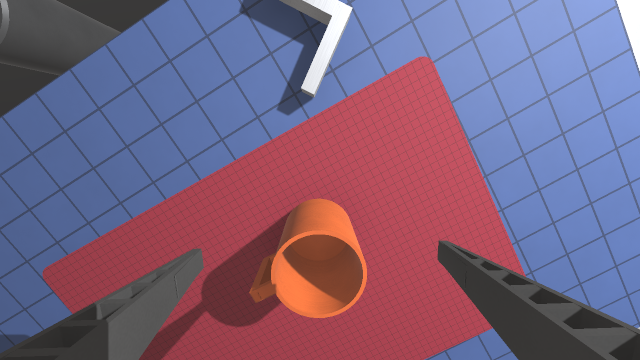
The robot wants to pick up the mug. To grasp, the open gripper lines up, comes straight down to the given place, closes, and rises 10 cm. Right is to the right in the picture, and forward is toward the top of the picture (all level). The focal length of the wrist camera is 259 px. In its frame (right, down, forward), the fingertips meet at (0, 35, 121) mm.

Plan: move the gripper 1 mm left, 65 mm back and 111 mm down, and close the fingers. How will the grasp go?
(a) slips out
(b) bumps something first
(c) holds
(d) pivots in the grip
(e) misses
c

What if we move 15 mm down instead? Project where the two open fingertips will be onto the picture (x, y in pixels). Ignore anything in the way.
(215, 244) and (424, 237)

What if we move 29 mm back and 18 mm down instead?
(221, 291) and (418, 284)

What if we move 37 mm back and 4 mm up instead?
(205, 333) and (434, 325)

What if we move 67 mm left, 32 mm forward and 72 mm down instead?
(148, 167) and (302, 162)

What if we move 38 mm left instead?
(121, 258) and (357, 250)

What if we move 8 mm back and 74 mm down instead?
(246, 220) and (392, 215)

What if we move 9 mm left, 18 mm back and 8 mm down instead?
(195, 283) and (410, 275)

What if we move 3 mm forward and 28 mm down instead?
(223, 229) and (415, 223)
